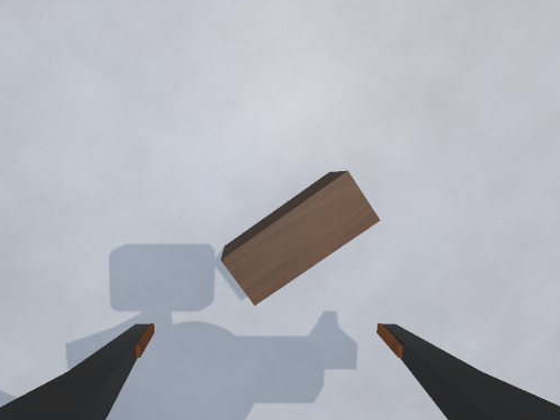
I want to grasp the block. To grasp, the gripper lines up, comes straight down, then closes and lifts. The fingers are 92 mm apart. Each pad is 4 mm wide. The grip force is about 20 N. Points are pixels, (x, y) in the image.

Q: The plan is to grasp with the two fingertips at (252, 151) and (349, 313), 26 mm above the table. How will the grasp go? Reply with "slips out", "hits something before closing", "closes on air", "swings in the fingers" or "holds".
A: holds
